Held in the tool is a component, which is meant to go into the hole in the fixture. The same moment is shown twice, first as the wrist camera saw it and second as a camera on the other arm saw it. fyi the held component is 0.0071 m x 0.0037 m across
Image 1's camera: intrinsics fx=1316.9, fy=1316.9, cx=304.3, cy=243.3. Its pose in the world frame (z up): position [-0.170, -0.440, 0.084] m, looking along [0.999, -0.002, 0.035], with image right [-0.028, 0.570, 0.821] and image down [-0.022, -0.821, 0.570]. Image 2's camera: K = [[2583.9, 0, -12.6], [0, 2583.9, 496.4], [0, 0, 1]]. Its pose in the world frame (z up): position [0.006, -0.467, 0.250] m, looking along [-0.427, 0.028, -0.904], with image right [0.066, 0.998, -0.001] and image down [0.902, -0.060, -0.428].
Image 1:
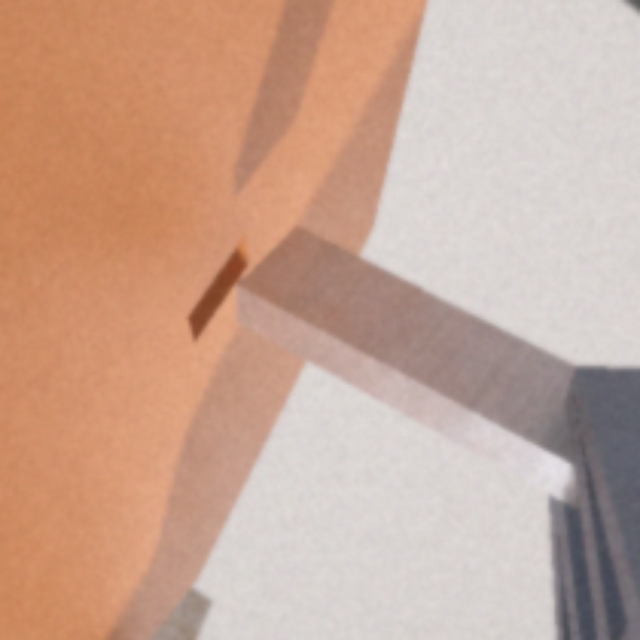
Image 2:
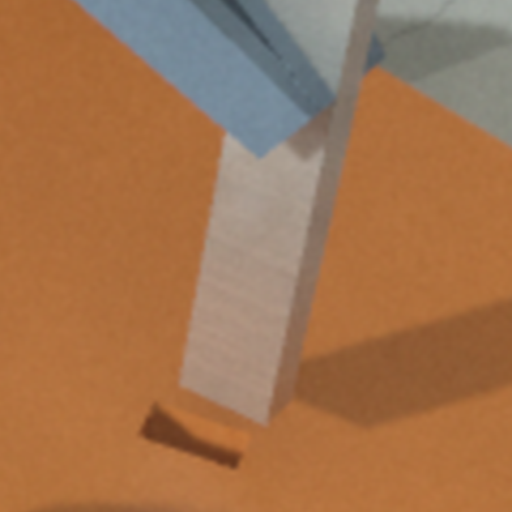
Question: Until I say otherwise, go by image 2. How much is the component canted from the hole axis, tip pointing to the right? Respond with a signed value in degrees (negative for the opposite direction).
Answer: +3
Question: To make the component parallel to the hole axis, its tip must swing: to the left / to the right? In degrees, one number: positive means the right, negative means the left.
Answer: -3
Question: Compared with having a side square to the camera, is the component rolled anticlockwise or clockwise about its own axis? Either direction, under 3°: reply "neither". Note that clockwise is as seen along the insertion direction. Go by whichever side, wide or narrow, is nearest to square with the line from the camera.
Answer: Clockwise
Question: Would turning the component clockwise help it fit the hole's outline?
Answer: No.
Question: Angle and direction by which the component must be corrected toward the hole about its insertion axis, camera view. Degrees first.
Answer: 15° counterclockwise
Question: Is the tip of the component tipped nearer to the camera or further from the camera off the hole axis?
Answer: Nearer
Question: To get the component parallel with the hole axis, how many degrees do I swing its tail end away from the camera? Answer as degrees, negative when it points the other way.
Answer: -4
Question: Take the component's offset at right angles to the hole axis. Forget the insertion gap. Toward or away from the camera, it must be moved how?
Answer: Toward the camera
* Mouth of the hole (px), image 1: (219,289)
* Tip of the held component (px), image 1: (266,273)
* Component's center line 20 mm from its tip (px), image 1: (521,407)
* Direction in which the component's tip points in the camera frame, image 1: [-0.83, -0.42, 0.38]
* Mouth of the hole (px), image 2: (194,435)
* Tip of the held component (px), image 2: (235,392)
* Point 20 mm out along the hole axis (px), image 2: (250,219)
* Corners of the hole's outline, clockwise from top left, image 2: (154,401), (251,434), (236,470), (137,436)
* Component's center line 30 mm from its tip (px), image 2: (309,23)
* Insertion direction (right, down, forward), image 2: [-0.13, 0.70, 0.70]
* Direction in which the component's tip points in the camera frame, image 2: [-0.10, 0.76, 0.64]
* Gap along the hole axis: 3 mm
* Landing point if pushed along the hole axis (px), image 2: (226,423)
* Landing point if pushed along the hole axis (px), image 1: (229,254)
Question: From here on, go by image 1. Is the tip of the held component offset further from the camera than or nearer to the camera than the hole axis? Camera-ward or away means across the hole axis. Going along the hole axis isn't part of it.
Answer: Nearer
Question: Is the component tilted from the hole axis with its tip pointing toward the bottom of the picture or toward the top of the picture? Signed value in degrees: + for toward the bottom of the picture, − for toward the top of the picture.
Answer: -1
